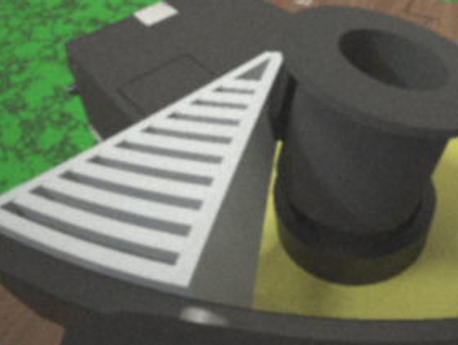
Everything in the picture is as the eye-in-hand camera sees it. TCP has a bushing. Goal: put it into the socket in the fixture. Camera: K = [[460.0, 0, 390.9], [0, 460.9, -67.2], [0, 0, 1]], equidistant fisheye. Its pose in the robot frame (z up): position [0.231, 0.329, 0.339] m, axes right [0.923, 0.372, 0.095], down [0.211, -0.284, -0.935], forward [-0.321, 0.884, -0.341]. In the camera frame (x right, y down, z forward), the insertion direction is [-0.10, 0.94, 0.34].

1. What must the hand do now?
Tilt the bushing's back end 13.1 degrees to the left and 8.4 degrees nearer to the camera, pivoting on its leading end. Shift the bushing 2 mm to the right and 5 mm further from the camera. Then push it straight in.

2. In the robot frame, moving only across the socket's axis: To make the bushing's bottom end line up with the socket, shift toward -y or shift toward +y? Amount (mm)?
5 mm +y

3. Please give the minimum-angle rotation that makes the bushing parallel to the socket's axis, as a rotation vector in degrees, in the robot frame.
[13, -9, 0]

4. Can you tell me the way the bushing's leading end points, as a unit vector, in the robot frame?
[-0.15, -0.22, -0.96]

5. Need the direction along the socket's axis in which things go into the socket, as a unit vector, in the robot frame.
[0.00, 0.00, -1.00]
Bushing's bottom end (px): (347, 178)
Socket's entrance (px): (354, 191)
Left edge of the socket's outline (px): (287, 184)
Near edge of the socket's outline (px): (351, 246)
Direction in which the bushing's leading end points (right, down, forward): [-0.32, 0.93, 0.19]
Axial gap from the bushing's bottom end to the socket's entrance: 11 mm
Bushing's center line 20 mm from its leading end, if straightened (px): (351, 111)
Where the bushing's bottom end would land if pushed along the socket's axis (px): (346, 206)
